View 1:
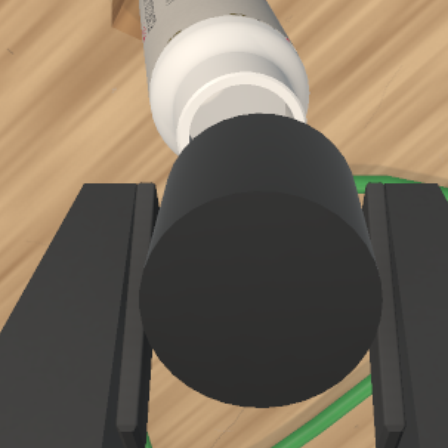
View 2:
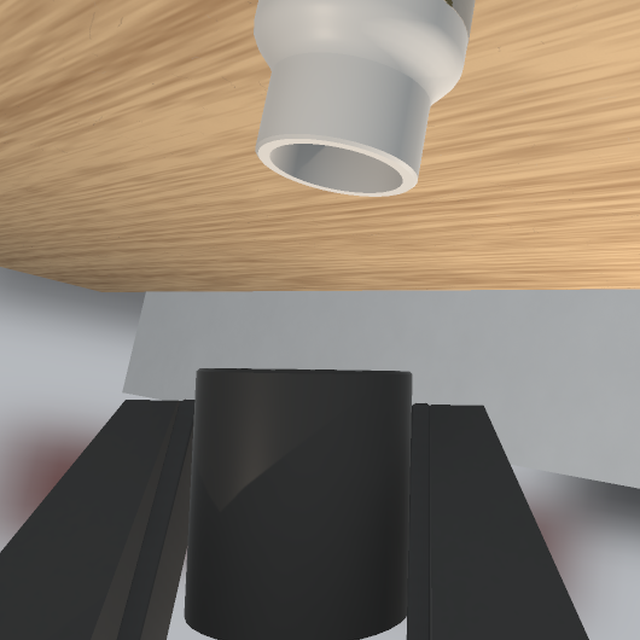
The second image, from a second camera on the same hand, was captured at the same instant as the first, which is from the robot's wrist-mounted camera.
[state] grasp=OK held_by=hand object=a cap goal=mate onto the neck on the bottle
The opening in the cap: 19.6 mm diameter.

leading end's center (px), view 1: (260, 205)
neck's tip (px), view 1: (243, 135)
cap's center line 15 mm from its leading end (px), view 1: (260, 261)
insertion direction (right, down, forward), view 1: [-0.14, -0.41, 0.90]
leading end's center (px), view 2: (306, 369)
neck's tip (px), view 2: (336, 170)
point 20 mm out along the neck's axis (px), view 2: (302, 348)
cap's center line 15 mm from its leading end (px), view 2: (301, 516)
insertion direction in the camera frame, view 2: [0.16, -0.97, 0.20]
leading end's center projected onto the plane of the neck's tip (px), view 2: (343, 172)
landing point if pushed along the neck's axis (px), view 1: (237, 132)
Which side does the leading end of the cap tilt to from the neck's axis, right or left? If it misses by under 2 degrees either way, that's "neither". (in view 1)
right
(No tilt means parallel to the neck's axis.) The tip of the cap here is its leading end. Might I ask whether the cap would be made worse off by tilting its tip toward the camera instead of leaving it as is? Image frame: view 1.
No
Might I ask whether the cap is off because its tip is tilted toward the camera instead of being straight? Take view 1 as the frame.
No
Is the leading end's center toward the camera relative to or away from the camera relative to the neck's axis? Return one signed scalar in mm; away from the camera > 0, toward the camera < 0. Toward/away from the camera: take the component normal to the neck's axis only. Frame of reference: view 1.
-1
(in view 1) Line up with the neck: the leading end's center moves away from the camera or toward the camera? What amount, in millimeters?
away, 1 mm
